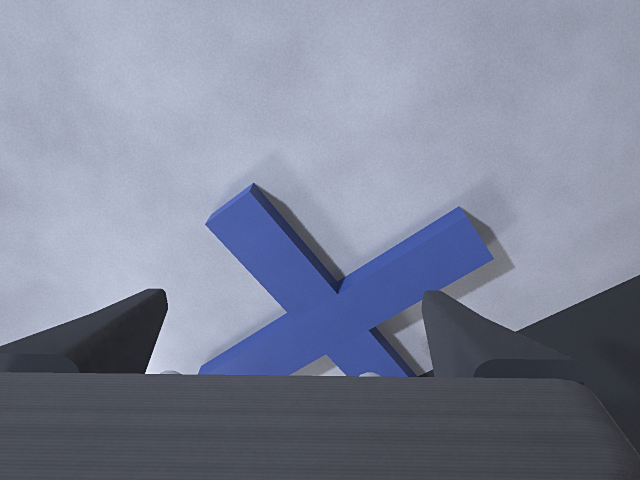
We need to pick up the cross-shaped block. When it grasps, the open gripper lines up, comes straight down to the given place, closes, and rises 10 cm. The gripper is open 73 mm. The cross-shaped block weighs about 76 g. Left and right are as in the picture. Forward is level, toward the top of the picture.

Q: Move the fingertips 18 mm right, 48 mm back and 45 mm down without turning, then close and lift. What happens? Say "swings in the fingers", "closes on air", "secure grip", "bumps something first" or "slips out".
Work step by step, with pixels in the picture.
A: Open fingertips: (262, 334) and (432, 335)
Their height above the table: 33 mm
Way in: clear.
Between the pads: nothing. They close 21 mm short of it.
Answer: closes on air
